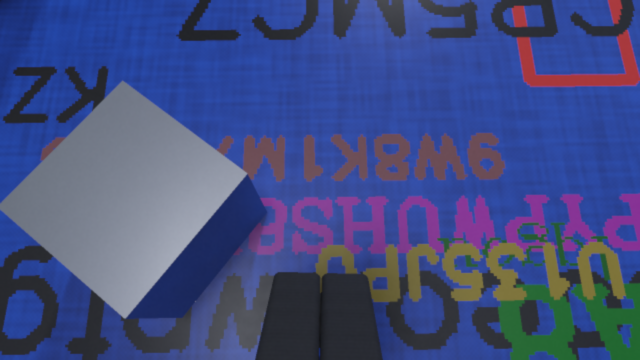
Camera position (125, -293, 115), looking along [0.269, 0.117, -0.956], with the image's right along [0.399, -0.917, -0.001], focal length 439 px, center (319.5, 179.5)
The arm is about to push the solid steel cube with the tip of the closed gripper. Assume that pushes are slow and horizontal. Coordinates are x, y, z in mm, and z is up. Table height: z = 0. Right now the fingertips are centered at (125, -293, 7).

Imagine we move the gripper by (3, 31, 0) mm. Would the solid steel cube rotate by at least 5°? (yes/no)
no

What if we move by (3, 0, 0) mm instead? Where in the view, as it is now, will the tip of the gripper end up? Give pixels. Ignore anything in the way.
(325, 300)
